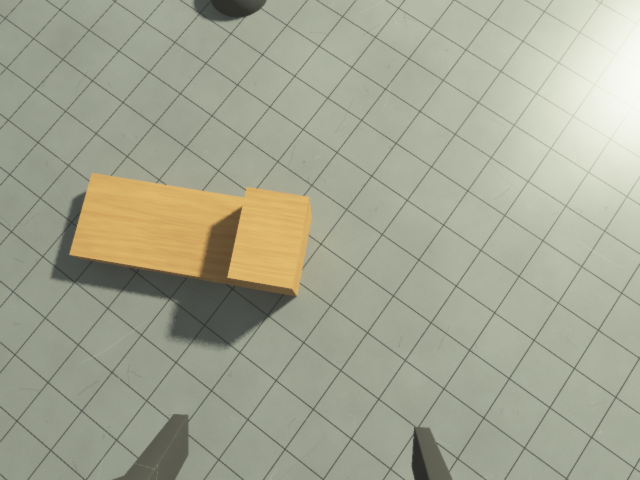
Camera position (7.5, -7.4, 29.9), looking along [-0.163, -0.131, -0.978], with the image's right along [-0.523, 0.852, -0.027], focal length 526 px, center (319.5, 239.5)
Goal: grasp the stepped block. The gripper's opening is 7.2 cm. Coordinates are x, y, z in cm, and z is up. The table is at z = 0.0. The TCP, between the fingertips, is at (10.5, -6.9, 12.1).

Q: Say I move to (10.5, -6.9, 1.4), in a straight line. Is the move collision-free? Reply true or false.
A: true

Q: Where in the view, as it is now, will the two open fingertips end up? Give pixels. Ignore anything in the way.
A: (244, 403) and (382, 410)

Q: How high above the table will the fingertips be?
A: 1.4 cm

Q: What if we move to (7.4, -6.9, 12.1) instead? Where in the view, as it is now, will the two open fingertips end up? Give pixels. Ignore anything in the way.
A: (239, 353) and (458, 364)

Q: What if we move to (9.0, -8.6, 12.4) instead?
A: (170, 367) and (391, 378)
